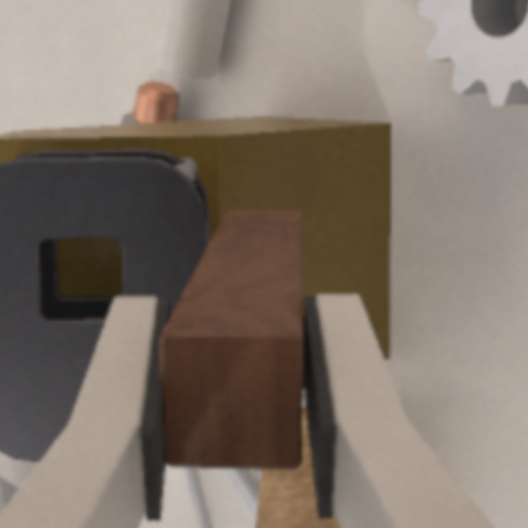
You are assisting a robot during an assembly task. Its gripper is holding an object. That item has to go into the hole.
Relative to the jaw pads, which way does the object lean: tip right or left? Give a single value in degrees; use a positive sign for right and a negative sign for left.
4
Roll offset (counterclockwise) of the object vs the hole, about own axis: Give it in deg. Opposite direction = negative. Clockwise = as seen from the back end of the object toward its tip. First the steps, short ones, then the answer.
Across its tip, its midline runs from [227, 247] to [300, 248]
Matched to the hole, that would run from [227, 247] to [300, 248]
So it's rolled about 0°
Answer: 0
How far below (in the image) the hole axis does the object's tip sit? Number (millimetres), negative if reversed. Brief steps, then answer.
Tip at [263, 248], hole at [81, 279]
Gap along the axis ≈ 4.0 mm
Pushed straight in, it lands at [263, 244]
Its miss has a component of 35.7 px up in the image
Scale that way ≈ 4.95 px/mm
Offset = 35.7 / 4.95 = 7.2 mm
Answer: -7.2
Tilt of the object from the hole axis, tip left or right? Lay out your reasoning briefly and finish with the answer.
Tip at [263, 248]
50 mm back along its center line: [248, 320]
If it were straight, that would be at [275, 320]
The difference has a component of 27.3 px left
At about 7.21 px/mm, that's 27.3 / 7.21 = 3.8 mm
Its back end leans asin(3.8 / 50) = 4° that way, so its tip points right
Answer: right
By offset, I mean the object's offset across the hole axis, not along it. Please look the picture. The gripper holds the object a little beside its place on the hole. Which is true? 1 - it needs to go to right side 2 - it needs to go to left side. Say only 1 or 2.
2
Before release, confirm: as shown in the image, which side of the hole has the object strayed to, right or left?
Right
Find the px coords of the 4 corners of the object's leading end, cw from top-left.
[227, 212], [300, 212], [300, 283], [228, 283]
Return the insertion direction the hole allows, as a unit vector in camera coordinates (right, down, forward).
[0.00, -0.11, 0.99]
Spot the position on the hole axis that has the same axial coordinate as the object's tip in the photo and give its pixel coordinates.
[77, 284]
